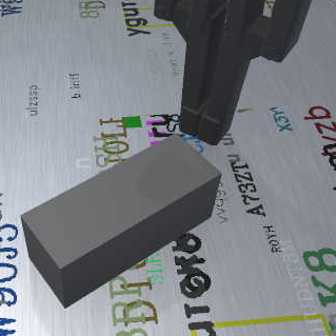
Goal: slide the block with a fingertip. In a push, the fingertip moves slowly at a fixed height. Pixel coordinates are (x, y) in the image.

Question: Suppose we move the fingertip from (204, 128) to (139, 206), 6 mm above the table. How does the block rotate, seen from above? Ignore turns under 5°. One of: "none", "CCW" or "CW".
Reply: none
